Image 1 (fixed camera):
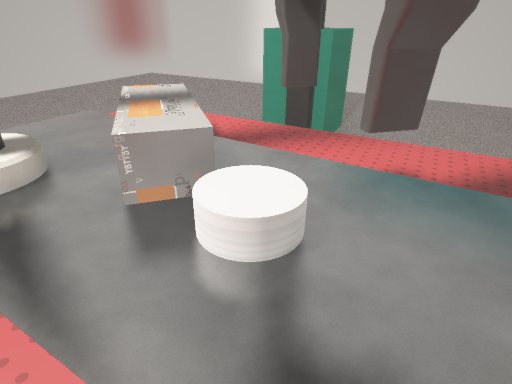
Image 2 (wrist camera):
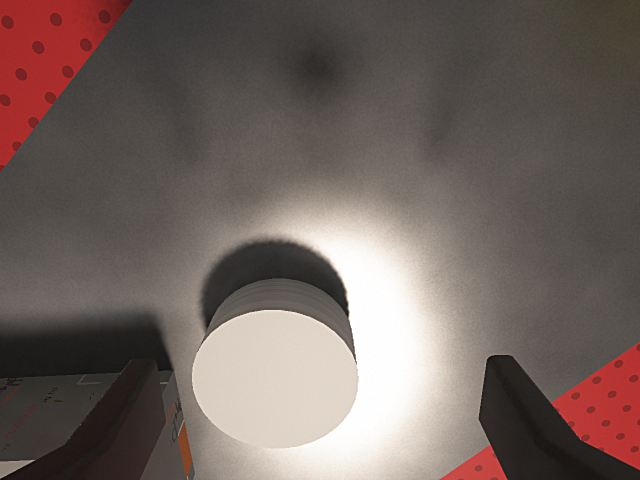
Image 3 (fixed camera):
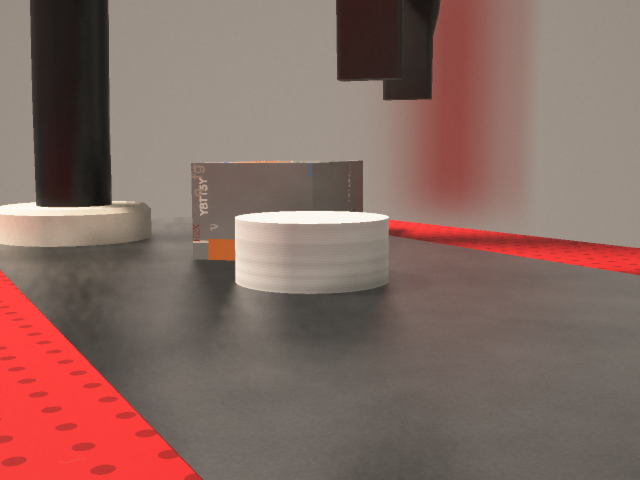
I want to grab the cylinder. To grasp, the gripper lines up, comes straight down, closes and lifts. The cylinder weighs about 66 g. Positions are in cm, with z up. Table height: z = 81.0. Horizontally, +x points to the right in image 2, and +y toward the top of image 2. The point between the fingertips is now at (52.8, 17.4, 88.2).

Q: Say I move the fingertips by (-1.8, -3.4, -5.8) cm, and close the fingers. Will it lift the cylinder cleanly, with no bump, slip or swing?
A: Yes

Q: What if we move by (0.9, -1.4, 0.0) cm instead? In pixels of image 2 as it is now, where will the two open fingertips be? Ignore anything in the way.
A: (202, 439) and (509, 436)
